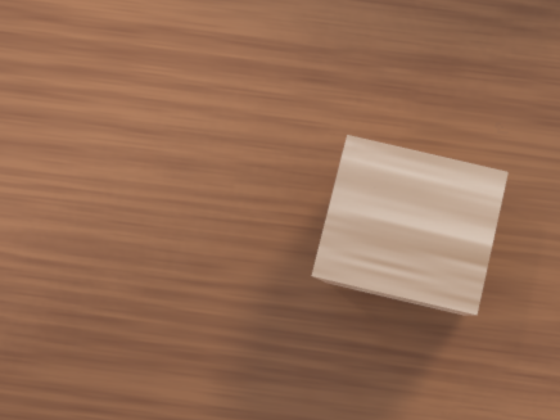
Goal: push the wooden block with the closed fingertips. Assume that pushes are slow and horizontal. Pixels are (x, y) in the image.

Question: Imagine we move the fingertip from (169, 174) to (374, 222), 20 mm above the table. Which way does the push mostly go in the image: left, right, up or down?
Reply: right

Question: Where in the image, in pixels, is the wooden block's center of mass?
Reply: (410, 231)

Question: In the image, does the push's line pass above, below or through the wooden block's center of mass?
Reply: Through it

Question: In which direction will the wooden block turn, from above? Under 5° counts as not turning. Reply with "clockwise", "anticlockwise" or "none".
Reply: none
